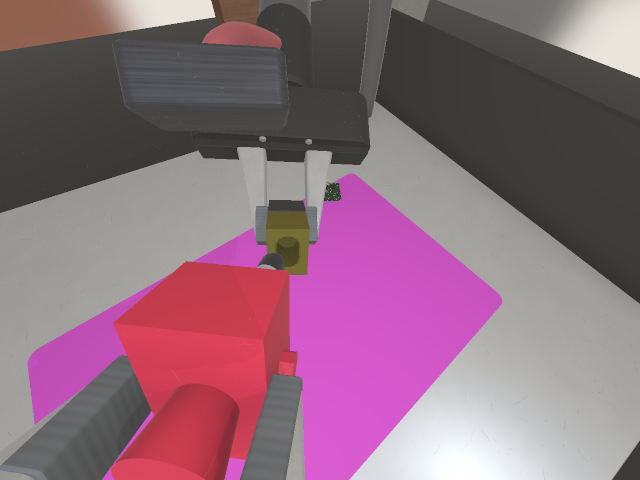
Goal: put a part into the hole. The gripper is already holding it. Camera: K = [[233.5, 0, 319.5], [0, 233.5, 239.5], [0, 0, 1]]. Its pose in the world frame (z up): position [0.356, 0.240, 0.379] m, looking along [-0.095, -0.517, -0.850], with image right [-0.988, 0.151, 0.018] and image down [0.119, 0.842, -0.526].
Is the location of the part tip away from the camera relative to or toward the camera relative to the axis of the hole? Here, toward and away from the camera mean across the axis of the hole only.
Toward
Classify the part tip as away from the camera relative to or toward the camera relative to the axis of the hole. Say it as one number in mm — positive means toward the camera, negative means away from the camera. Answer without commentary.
3
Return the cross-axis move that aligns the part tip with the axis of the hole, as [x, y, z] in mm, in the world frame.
[-7.0, 1.8, -3.4]
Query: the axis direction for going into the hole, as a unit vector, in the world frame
[0.00, -0.89, -0.46]
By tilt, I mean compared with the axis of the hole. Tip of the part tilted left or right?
Right
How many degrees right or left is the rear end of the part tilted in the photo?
14° left.
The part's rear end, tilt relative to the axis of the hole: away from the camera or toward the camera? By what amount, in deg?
Toward, 4 deg
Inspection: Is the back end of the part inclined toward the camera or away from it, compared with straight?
The back end is inclined 4° toward the camera.
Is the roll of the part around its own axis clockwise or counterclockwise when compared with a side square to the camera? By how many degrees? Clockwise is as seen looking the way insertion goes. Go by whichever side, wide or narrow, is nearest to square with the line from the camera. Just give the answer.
Counterclockwise, 24 deg
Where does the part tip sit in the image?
(275, 265)
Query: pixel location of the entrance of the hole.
(287, 253)
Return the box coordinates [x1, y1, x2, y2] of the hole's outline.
[276, 238, 299, 267]
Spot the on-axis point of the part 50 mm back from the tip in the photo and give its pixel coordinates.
(241, 333)
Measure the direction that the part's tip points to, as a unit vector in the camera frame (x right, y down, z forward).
[0.09, -0.43, 0.90]
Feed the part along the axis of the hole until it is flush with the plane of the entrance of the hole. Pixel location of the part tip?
(276, 249)
